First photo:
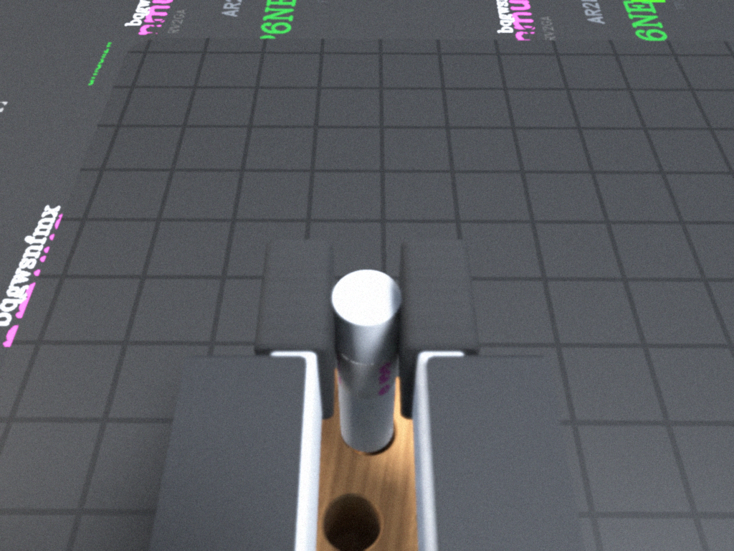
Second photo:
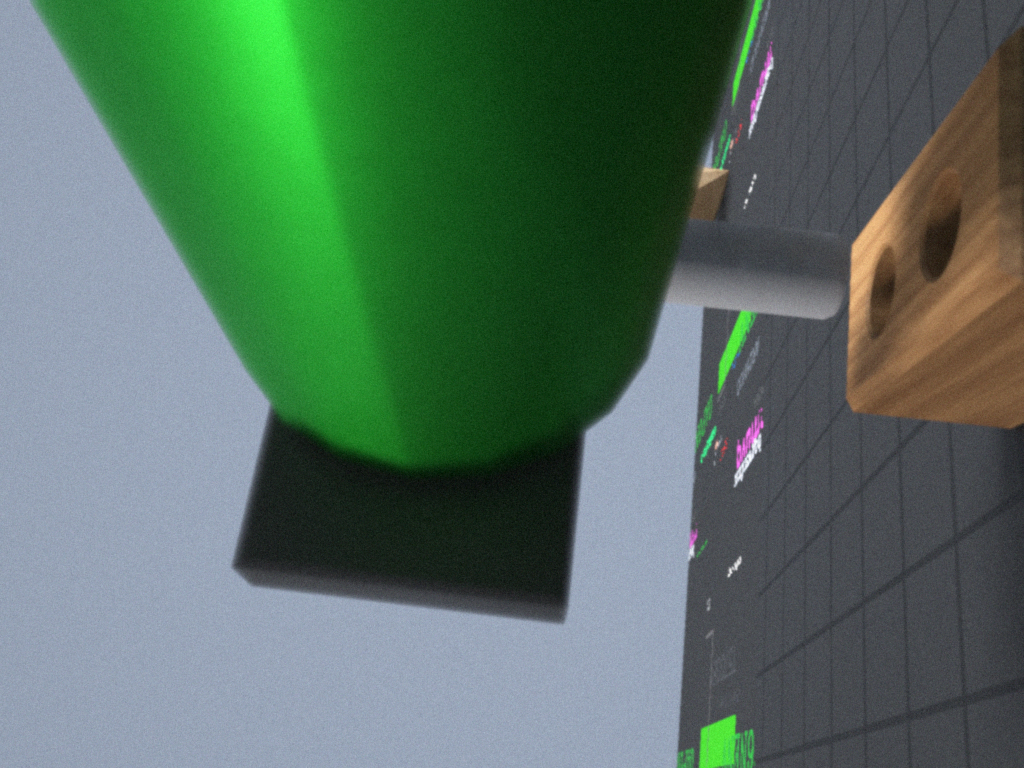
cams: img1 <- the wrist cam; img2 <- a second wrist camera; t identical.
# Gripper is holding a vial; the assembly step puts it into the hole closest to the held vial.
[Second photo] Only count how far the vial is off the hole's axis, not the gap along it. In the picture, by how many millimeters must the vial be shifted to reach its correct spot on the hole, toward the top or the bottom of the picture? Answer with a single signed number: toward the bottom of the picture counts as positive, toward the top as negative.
+1.2 mm

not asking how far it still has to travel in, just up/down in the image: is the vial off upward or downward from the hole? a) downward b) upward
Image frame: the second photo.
b

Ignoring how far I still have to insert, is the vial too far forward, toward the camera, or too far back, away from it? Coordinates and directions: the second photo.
It's too far forward.
